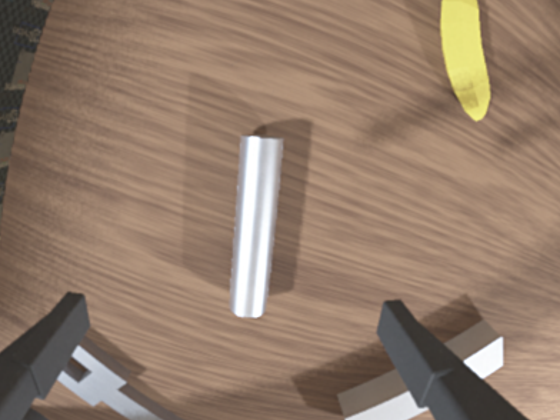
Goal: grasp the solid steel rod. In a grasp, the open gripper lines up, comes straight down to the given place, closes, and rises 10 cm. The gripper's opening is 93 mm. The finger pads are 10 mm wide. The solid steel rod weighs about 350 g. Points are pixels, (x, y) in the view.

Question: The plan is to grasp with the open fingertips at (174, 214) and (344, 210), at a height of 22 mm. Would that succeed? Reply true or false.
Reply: false
